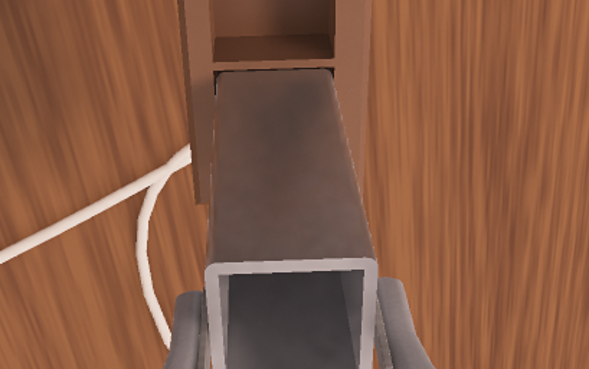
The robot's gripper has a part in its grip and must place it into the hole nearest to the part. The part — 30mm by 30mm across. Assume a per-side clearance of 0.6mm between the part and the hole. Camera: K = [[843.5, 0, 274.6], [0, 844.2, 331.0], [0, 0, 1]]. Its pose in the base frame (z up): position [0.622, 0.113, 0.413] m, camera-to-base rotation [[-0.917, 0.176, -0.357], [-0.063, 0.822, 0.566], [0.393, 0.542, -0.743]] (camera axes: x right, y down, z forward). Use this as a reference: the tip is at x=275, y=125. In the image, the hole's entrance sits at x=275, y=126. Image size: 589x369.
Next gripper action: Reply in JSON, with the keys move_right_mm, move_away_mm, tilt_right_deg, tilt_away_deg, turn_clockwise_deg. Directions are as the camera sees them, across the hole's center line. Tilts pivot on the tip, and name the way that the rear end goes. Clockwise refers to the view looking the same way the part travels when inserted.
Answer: {"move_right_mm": -0.1, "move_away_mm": 0.3, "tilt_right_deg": 0, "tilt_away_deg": 0, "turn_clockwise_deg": 0}
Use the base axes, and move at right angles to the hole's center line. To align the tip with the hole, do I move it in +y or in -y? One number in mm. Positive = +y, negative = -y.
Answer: 0.3
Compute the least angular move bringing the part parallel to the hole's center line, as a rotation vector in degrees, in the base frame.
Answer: [0, 0, 0]
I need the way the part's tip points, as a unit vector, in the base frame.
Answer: [-0.36, -0.04, -0.93]
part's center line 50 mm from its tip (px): x=283, y=217
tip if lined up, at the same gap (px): x=275, y=126
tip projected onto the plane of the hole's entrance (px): x=275, y=125
